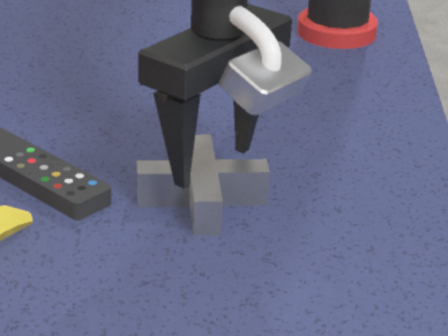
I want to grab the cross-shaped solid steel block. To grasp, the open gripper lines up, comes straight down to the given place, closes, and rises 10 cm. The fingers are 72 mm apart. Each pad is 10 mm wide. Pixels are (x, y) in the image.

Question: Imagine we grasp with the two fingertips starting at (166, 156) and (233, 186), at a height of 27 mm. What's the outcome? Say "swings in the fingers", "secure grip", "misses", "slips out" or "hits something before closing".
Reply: secure grip
